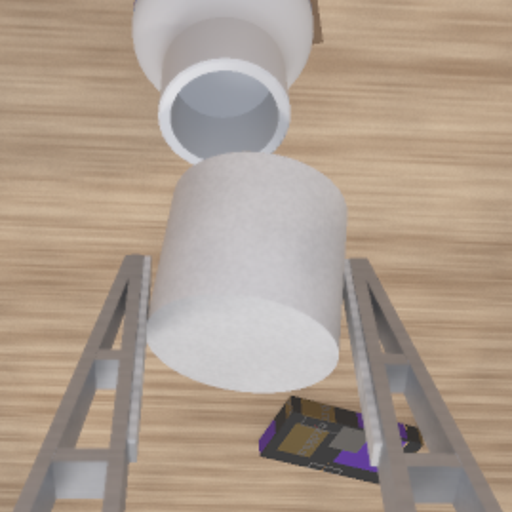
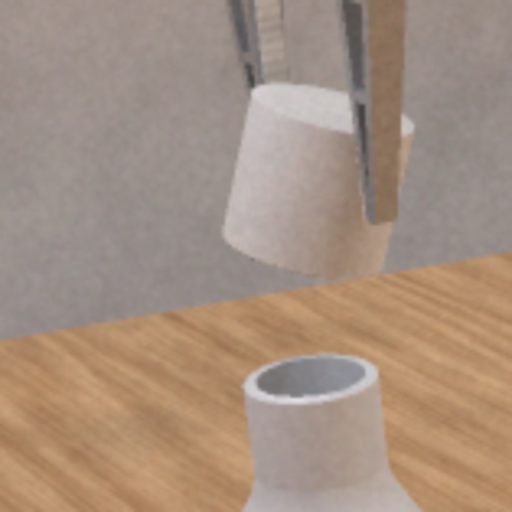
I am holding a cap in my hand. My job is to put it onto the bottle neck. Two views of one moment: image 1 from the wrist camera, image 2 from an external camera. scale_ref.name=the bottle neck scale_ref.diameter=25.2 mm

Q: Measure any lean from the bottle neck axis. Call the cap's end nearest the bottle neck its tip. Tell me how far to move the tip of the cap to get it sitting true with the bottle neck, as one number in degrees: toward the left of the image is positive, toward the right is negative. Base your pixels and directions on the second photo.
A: -18°

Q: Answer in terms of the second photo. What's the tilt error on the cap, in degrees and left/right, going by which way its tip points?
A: 18° left

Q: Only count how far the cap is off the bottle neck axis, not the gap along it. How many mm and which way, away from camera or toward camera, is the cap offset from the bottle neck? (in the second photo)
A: 7.3 mm away from the camera.

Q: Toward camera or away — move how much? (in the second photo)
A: 7.3 mm toward the camera.

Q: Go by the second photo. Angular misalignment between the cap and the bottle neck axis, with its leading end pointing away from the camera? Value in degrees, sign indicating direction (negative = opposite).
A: 0

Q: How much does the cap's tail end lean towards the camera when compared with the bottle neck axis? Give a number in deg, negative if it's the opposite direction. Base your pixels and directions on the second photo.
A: 0

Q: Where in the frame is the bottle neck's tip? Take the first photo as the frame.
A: [224, 118]

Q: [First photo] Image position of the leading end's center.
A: [259, 207]

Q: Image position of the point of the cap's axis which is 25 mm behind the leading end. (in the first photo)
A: [242, 334]

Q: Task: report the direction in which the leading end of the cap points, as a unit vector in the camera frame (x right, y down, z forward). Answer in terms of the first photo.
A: [0.14, -0.75, 0.65]

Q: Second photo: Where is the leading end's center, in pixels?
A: [302, 251]

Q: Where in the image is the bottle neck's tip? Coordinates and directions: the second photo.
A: [310, 377]

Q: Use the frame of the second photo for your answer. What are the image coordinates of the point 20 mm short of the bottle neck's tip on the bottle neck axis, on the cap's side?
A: [298, 274]

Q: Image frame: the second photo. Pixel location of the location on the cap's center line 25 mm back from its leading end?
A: [331, 121]

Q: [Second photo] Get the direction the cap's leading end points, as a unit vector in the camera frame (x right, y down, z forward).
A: [-0.23, 0.90, 0.37]

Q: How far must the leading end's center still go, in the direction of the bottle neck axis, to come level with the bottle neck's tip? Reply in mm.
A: 22.0 mm

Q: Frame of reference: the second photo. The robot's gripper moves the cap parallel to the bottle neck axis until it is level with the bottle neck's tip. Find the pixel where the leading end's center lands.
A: [315, 363]

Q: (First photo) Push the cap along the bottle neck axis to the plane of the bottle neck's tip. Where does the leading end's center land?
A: [254, 137]
